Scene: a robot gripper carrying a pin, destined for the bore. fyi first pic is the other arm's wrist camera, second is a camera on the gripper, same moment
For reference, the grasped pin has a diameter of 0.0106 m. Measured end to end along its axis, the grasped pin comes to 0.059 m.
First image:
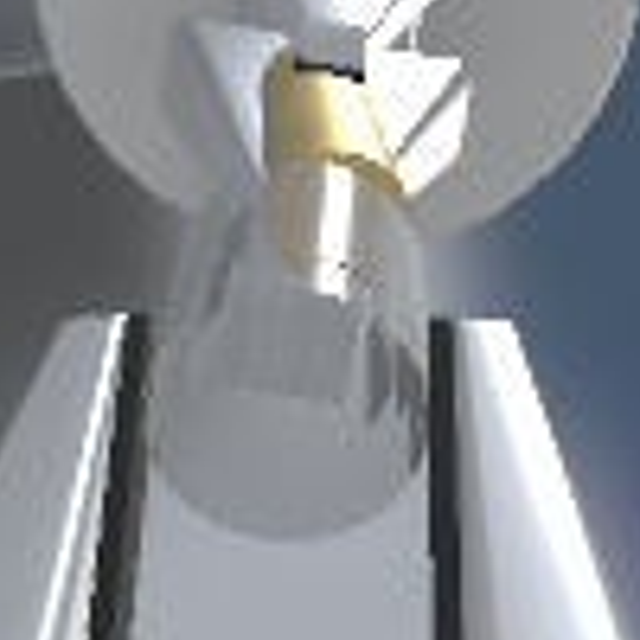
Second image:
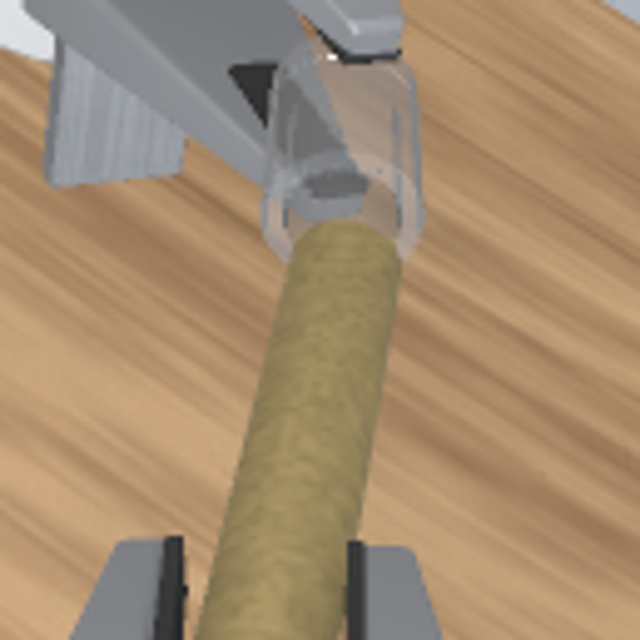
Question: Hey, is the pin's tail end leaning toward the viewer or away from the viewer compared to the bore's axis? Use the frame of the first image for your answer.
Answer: Away
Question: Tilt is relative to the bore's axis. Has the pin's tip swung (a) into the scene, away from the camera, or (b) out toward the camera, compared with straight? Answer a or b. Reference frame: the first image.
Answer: b
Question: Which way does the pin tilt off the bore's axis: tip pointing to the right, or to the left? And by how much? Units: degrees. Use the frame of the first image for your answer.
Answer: Right, 3°
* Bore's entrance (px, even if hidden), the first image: (301, 273)
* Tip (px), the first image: (339, 221)
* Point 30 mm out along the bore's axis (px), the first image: (315, 141)
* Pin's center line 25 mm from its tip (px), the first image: (326, 155)
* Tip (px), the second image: (346, 263)
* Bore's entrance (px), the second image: (342, 218)
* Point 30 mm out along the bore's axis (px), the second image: (338, 427)
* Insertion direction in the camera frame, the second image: [-0.01, -0.45, 0.89]
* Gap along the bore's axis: 1.03 cm
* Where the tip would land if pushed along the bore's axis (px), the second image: (347, 200)
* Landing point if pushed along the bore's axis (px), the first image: (336, 271)
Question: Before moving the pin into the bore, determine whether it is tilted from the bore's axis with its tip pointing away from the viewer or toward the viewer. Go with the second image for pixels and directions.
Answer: Toward
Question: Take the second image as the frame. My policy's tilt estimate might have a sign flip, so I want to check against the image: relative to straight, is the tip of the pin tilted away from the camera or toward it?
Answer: The tip is tilted toward the camera.
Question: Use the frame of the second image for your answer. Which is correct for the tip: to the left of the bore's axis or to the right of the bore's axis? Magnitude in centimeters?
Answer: Right, 0.05 cm
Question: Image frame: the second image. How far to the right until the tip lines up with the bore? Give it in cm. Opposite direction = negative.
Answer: -0.05
